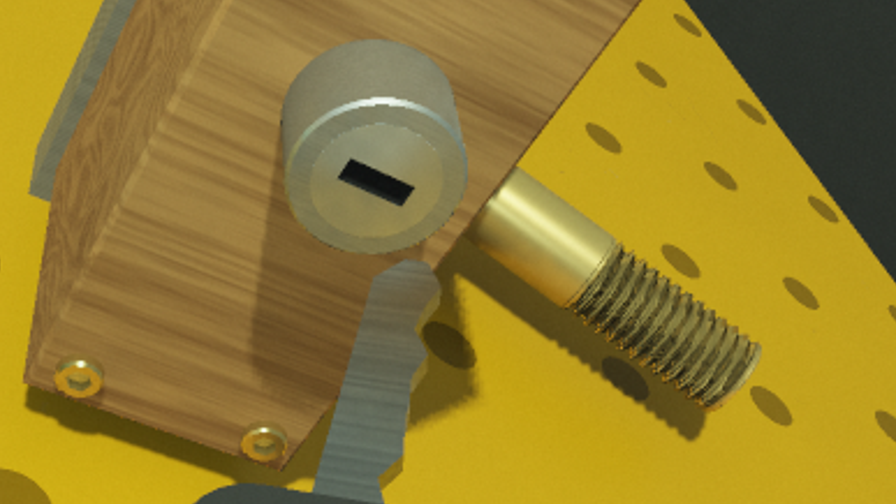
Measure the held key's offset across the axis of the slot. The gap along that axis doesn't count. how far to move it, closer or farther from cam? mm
closer, 4 mm
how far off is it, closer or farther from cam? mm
farther, 4 mm
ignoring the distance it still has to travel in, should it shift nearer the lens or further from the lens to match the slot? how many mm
nearer the lens, 4 mm
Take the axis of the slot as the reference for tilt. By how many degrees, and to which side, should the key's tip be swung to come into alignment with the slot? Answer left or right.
16.1 degrees, left
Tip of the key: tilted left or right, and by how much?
Right by 16.1°
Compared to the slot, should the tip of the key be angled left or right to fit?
Left.
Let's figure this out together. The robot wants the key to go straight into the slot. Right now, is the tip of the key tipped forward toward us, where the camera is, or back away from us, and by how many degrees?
Forward toward us, 3.1 degrees.
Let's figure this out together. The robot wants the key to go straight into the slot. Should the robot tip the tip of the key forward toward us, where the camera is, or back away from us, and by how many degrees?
Back away from us, 3.1 degrees.
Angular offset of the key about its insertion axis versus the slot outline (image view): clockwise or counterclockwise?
counterclockwise
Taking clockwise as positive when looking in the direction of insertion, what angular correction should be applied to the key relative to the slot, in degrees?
30.0°
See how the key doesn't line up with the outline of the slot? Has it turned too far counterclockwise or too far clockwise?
counterclockwise
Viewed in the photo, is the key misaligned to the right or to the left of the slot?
Right
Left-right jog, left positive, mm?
3 mm
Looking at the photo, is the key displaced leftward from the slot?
No
